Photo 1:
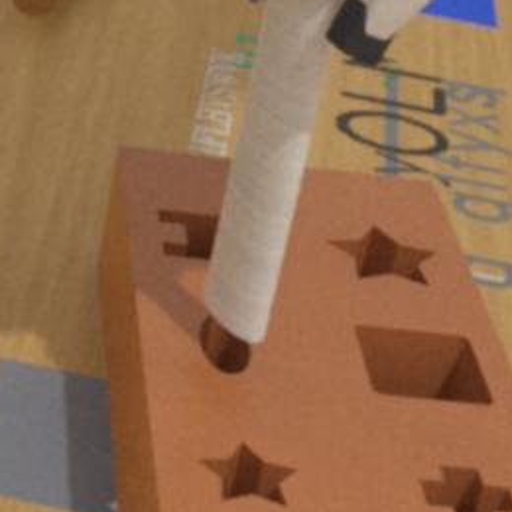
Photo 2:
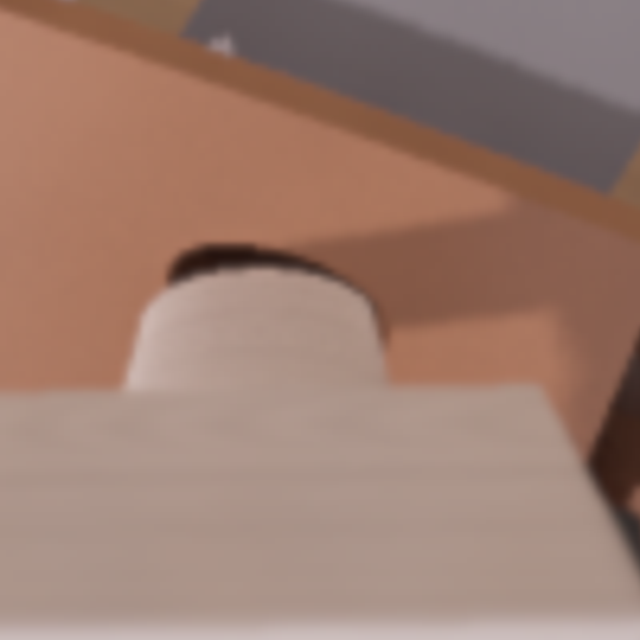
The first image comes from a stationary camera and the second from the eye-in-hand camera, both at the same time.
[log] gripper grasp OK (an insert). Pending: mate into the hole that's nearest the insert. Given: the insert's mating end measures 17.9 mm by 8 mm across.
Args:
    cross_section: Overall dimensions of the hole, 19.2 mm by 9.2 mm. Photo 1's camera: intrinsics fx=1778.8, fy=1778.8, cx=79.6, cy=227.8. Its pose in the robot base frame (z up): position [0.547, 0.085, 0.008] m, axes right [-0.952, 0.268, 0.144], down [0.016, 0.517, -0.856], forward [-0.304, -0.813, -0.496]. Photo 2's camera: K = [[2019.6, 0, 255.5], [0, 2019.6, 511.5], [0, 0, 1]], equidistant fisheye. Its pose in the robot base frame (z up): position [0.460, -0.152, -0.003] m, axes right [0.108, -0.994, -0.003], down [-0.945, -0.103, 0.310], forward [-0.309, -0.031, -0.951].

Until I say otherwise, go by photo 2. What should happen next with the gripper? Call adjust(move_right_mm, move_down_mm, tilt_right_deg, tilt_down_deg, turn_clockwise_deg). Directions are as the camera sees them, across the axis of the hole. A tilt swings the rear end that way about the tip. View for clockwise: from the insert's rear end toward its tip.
adjust(1.7, 0.7, 0, 0, 21)
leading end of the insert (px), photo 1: (233, 313)
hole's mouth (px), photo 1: (224, 343)
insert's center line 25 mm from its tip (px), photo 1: (261, 191)
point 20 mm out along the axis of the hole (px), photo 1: (246, 249)
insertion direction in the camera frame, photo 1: [-0.14, 0.86, 0.50]
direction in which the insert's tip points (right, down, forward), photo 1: [-0.14, 0.86, 0.50]
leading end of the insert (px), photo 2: (258, 319)
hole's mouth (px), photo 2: (278, 307)
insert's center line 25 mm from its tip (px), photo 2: (257, 402)
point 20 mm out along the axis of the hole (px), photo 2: (281, 366)
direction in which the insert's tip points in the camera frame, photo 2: [0.00, -0.31, 0.95]
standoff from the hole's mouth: 7.7 mm
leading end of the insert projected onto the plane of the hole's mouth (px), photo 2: (258, 299)
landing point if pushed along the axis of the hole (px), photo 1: (225, 349)
